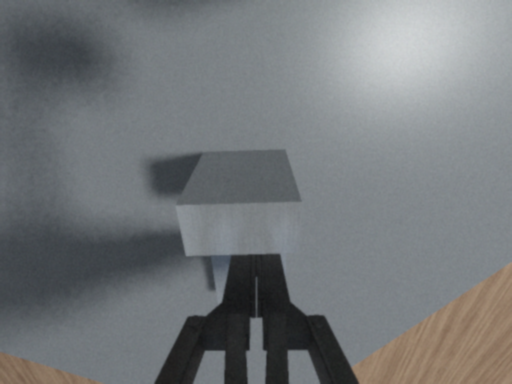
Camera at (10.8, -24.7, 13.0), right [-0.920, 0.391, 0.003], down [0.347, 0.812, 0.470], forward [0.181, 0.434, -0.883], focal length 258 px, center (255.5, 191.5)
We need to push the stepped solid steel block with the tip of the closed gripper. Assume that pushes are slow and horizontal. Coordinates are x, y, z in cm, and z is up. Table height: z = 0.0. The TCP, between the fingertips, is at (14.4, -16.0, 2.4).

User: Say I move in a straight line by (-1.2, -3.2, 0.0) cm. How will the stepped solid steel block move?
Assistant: It slides along with almost no turn.

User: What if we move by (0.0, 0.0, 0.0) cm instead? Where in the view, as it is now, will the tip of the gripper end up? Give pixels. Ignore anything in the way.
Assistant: (255, 254)

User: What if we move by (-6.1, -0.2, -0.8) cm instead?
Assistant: (363, 205)
